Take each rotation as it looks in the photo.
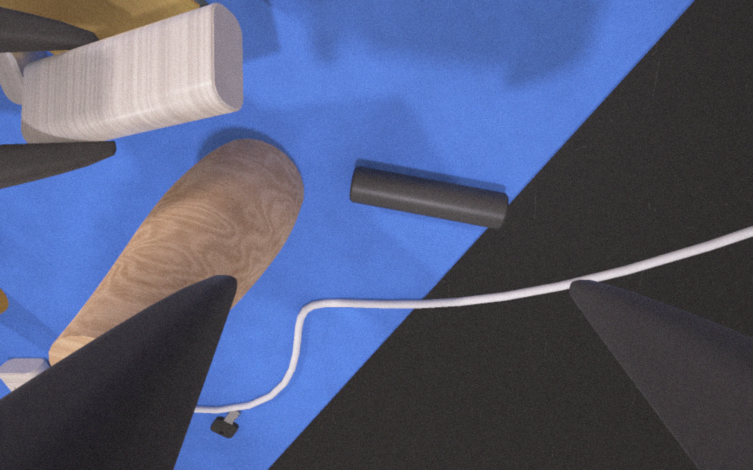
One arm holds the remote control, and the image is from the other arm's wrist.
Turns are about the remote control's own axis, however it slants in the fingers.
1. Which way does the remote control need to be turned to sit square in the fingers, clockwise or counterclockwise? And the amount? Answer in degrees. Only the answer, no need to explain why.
Counterclockwise, 12 degrees

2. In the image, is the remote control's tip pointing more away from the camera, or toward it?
Toward
